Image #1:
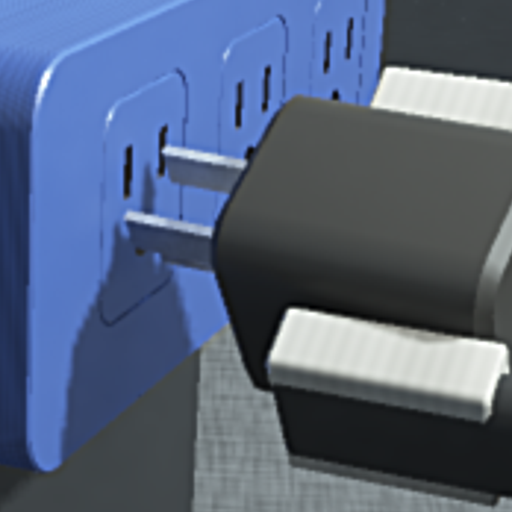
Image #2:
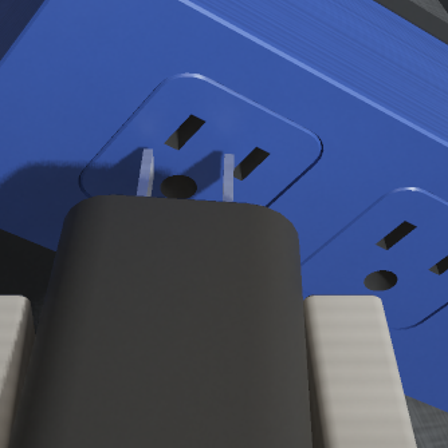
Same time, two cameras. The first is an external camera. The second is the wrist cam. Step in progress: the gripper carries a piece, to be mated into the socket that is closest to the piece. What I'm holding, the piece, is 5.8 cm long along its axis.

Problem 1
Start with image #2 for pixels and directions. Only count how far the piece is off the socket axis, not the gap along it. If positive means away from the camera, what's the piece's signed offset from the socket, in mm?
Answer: +2.6 mm
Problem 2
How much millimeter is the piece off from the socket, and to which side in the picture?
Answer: 1.9 mm to the left
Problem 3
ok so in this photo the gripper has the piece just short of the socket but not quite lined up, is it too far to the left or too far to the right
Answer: too far to the left
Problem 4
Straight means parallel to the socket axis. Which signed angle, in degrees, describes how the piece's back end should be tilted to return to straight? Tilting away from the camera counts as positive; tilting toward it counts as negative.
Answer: +3°
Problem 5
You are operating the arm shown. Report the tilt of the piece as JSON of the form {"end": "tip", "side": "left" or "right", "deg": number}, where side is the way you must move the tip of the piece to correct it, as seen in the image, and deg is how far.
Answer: {"end": "tip", "side": "left", "deg": 5}
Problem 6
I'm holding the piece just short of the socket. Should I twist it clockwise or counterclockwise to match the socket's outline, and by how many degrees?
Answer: Clockwise, 34 degrees.
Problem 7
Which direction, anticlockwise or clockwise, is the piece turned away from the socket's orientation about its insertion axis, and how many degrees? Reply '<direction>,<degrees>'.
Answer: anticlockwise,34
